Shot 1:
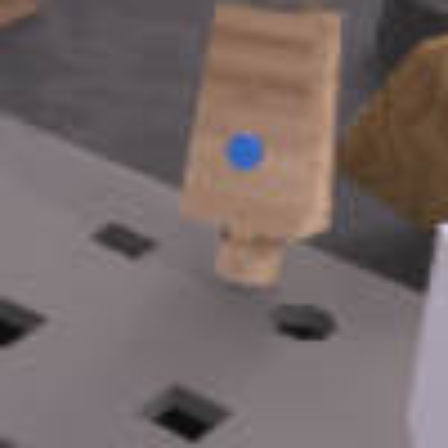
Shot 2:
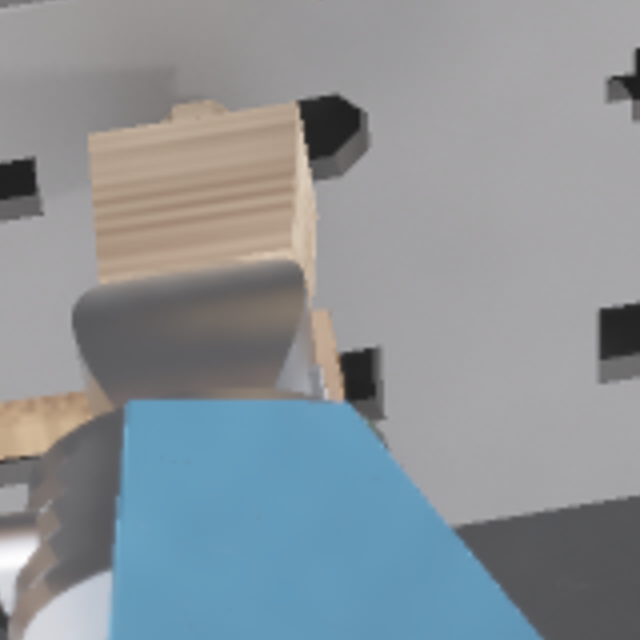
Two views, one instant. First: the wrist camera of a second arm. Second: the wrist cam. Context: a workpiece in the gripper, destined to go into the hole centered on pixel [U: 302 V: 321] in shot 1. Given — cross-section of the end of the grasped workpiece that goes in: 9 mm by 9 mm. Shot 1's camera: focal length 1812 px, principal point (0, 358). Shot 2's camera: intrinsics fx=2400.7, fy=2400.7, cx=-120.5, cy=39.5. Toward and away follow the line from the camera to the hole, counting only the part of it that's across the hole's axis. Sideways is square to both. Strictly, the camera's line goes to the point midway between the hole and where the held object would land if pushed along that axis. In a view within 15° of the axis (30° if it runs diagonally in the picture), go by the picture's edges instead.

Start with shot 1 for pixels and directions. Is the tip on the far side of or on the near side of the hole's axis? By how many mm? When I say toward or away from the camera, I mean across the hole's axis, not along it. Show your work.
Shot 1: tip at (246, 276), hole at (302, 321)
Shot 2: tip at (201, 142), hole at (320, 139)
Let g be the gap along the axis, d the offset away from shot 1's camera, and s the offset to the right in shot 1
s ≈ -9.6 mm
In shot 1 it looks 5.3 mm out along the axis: 0.85 g + 0.53 d + 0.01 s = 5.3
In shot 2 it looks -4.3 mm out along the axis: 0.57 g - 0.81 d - 0.13 s = -4.3
Solving: g = 1.4 mm, d = 7.9 mm
Answer: 7.9 mm to the far side
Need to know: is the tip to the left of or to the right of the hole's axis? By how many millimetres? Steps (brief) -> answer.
Tip at (246, 276), hole at (302, 321)
Gap along the axis ≈ 1.4 mm
Pushed straight in, it lands at (245, 284)
Its miss has a component of 62.8 px left
Scale that way ≈ 6.55 px/mm
Offset = 62.8 / 6.55 = 9.6 mm
Answer: 9.6 mm left
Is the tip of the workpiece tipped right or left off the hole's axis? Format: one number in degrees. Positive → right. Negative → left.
3
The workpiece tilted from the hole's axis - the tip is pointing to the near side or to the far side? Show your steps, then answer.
If it were straight, the workpiece would be seen about 59° from end-on
It's seen about 75° from end-on
Its back end leans 75 - 59 = 16° to the far side, so its tip points to the near side
Answer: Near side
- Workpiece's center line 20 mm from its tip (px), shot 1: (262, 150)
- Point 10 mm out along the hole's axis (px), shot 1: (313, 265)
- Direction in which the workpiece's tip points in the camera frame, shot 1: [-0.07, 0.95, 0.32]
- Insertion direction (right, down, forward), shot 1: [-0.07, 0.82, 0.57]
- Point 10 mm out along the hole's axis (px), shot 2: (344, 192)
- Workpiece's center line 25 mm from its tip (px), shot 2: (203, 238)
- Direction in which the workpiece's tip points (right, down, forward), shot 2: [0.12, -0.30, 0.94]
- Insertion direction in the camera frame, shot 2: [-0.08, -0.49, 0.87]
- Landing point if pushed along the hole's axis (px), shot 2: (199, 135)
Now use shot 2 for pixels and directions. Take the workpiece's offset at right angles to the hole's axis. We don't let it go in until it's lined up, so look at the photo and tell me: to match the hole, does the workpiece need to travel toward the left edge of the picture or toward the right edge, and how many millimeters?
Toward the right edge, 11.0 mm
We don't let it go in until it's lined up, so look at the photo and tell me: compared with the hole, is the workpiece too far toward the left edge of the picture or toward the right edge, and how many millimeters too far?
Toward the left edge, 11.0 mm
